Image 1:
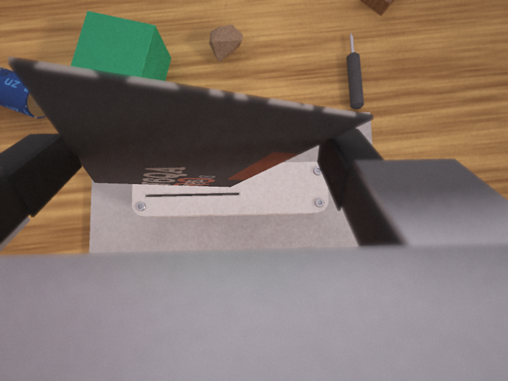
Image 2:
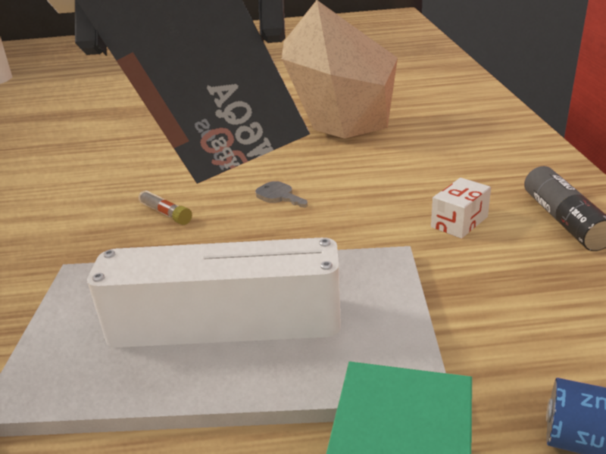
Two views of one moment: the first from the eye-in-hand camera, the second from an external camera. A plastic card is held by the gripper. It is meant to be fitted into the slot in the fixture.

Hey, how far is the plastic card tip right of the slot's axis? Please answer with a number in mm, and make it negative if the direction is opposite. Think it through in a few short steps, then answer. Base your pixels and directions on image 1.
Tip at x=168, y=184, slot at x=191, y=194
Gap along the axis ≈ 48.5 mm
Pushed straight in, it lands at x=191, y=194
Its miss has a component of 0.2 px left
Scale that way ≈ 1.73 px/mm
Offset = 0.2 / 1.73 = 0.1 mm
Answer: -0.1
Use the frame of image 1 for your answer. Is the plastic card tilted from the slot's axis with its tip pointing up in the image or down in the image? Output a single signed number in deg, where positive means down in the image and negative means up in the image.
2
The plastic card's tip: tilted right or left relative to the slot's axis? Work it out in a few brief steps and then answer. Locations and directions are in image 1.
Tip at x=168, y=184
50 mm back along its center line: x=189, y=154
If it were straight, that would be at x=111, y=158
The difference has a component of 73.6 px right
At about 3.96 px/mm, that's 73.6 / 3.96 = 18.6 mm
Its rear end leans asin(18.6 / 50) = 22° that way, so its tip points left
Answer: Left
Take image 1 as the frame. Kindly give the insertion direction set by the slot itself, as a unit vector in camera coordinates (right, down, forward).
[-0.01, 0.11, 0.99]
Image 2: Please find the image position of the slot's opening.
x=263, y=254
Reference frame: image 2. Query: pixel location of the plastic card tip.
x=252, y=159
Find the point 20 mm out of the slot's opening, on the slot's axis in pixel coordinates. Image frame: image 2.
x=258, y=217
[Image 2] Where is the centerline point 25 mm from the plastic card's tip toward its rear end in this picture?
x=223, y=109
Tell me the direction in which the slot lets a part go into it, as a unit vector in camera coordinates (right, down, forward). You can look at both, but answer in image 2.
[0.06, 0.85, 0.53]
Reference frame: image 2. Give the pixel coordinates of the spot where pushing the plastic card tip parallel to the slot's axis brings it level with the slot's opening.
x=263, y=254
